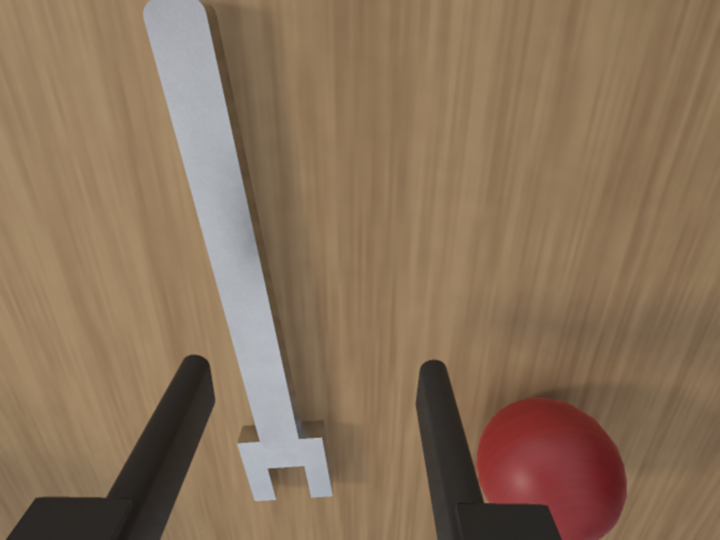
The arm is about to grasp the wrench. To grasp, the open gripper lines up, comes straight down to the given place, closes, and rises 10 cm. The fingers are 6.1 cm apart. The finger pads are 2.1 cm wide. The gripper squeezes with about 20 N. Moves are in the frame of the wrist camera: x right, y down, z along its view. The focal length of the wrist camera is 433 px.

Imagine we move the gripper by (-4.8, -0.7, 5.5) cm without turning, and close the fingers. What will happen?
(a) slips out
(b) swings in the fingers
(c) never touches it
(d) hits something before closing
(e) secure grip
e

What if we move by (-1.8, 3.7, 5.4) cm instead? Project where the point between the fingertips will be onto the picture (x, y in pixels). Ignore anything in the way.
(286, 434)

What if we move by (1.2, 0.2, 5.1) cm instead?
(356, 353)

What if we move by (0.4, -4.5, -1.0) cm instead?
(327, 228)

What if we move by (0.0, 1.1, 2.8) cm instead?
(323, 391)

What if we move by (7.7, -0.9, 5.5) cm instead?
(507, 327)

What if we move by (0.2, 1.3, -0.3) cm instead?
(322, 429)

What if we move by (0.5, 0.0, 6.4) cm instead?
(342, 344)

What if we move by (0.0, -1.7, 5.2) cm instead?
(328, 308)
